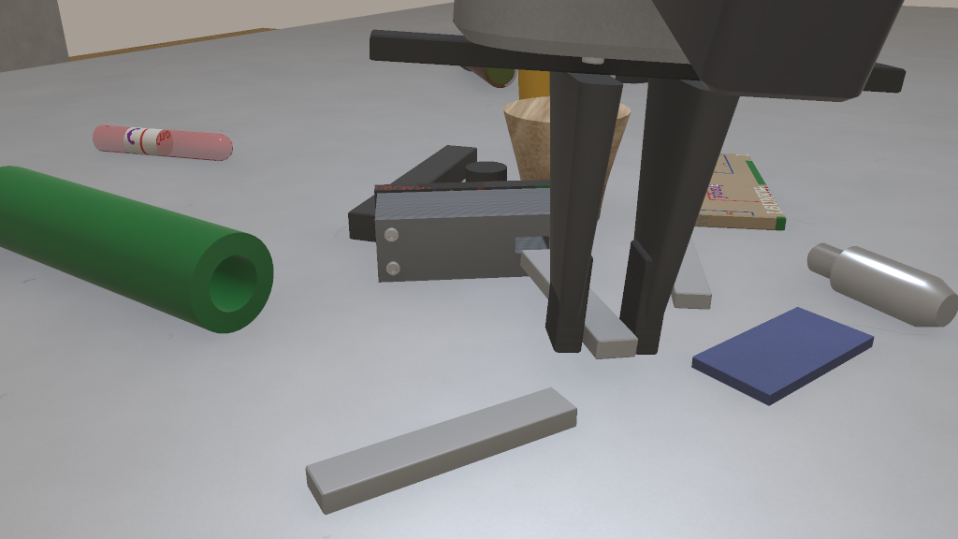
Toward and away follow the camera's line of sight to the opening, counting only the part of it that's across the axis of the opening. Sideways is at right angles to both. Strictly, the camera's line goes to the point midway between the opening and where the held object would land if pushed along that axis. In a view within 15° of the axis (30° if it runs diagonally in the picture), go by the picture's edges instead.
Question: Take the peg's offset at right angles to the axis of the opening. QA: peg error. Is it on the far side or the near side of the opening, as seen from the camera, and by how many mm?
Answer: Far side, 1 mm

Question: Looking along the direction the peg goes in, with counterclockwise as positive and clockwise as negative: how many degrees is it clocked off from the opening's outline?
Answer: -5°

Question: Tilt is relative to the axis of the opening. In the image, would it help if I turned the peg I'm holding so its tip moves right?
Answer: Yes

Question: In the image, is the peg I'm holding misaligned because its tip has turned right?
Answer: No

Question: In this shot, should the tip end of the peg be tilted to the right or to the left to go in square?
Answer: It should be tilted to the right.
